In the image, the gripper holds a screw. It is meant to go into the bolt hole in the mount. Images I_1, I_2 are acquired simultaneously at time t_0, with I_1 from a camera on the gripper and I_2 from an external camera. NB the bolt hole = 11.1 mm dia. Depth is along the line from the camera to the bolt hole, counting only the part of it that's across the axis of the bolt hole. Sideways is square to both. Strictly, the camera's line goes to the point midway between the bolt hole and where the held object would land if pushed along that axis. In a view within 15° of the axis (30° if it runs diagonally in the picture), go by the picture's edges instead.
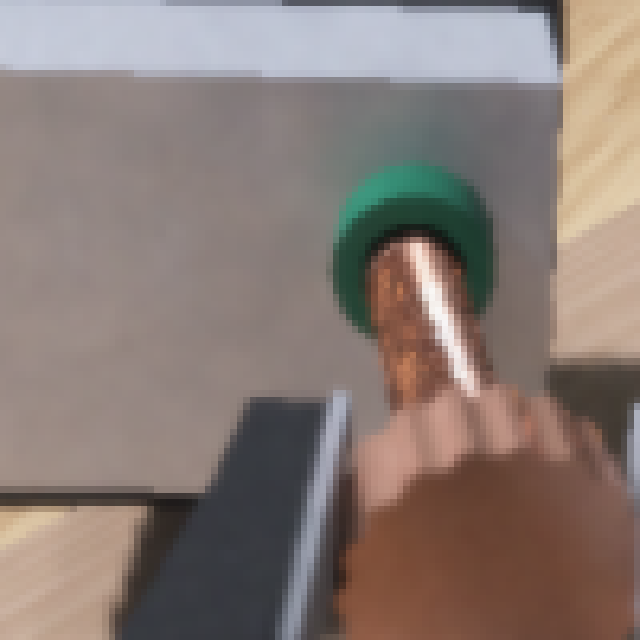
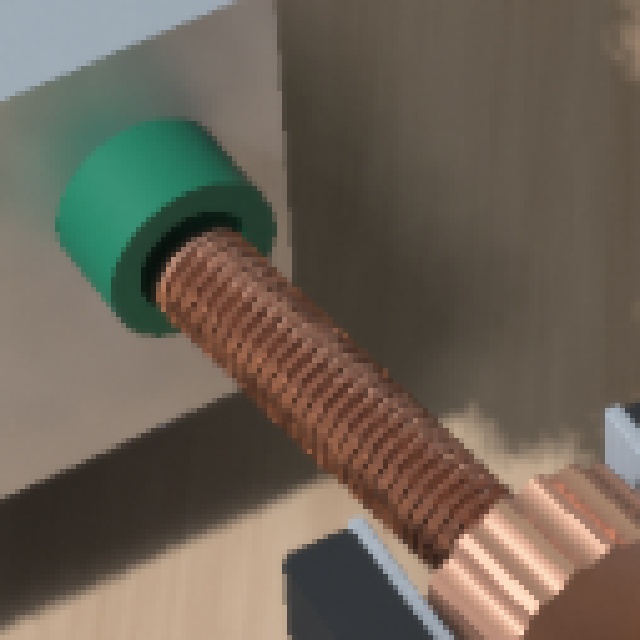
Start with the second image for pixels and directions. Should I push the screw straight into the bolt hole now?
Not yet. Swing the screw's back end 5.7° left and 6.0° towards the camera, pivoting on its tip. Move the screw 0.6 mm towards the camera. Then push it straight in.
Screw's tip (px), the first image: (413, 282)
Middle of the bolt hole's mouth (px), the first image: (413, 273)
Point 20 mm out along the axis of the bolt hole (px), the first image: (410, 353)
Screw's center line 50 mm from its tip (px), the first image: (489, 560)
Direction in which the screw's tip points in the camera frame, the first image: [-0.17, -0.31, 0.94]
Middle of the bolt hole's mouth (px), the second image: (193, 260)
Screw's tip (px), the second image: (198, 271)
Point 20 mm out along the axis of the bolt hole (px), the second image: (307, 398)
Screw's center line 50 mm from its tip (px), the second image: (564, 619)
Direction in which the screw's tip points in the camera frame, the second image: [-0.61, -0.56, 0.56]
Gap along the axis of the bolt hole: 0.8 mm
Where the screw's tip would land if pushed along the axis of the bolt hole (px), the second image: (194, 266)
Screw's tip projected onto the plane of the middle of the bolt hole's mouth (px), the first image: (413, 279)
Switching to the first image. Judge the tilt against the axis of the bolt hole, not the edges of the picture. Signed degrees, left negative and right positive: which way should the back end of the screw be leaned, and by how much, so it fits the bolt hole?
-7.7°
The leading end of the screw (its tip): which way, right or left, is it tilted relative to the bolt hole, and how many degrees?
Left, 7.7°
